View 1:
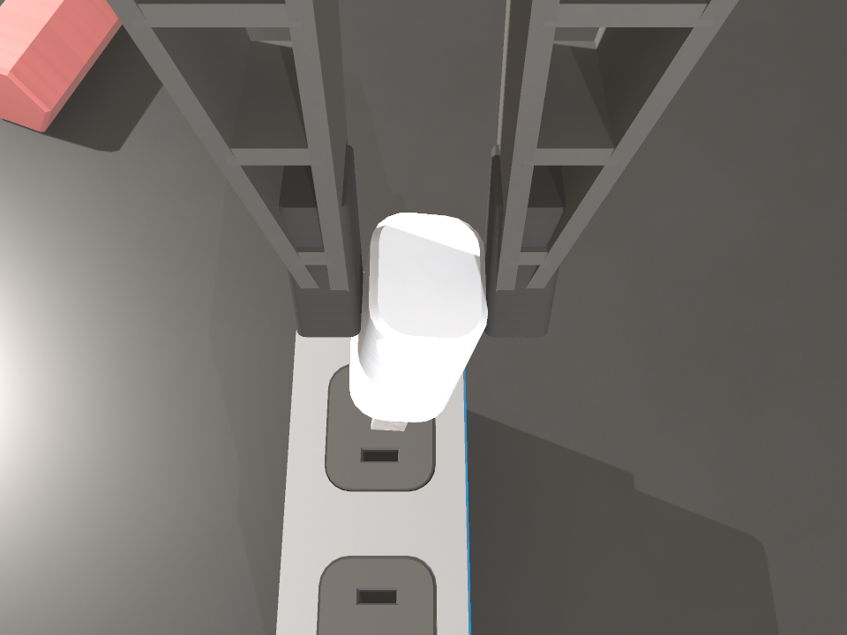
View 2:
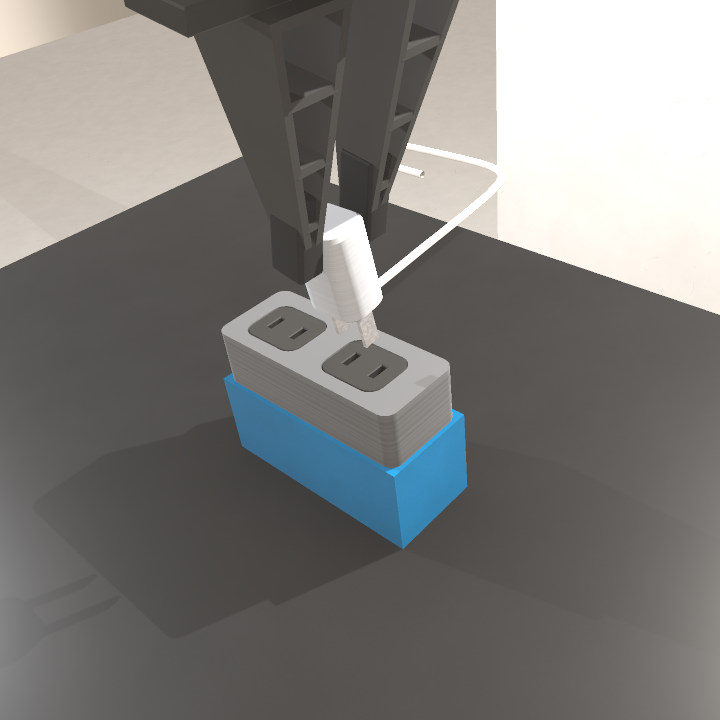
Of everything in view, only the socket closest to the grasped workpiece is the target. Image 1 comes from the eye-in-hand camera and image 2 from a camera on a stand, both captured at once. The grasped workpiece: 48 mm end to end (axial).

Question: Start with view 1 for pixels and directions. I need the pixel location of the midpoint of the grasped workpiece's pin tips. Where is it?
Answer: (387, 396)
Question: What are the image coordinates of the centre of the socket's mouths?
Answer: (380, 425)
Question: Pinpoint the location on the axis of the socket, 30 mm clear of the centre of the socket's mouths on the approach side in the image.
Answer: (374, 367)
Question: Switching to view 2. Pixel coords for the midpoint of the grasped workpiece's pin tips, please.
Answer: (357, 336)
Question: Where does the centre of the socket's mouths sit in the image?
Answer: (364, 364)
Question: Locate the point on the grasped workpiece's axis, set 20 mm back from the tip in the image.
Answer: (344, 292)
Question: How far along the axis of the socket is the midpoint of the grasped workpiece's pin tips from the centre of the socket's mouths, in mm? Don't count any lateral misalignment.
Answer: 14.2 mm
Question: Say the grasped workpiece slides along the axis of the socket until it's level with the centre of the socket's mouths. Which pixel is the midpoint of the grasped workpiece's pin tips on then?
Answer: (362, 368)
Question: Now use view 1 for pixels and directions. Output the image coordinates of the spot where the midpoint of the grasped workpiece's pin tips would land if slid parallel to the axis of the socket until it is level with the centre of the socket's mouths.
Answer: (390, 421)
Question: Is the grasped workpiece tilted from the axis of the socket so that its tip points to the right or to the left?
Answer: left
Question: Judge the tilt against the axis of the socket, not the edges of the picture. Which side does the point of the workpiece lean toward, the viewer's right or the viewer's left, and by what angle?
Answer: The viewer's left, 9°
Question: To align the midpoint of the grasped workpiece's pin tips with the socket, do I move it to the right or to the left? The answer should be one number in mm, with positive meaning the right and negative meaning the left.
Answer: -2.0
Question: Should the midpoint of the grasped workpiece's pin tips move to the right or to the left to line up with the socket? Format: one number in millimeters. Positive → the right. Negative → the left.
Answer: -2.0
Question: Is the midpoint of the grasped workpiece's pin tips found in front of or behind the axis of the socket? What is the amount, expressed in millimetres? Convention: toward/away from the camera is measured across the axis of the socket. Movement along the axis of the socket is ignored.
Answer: 0.6 mm behind
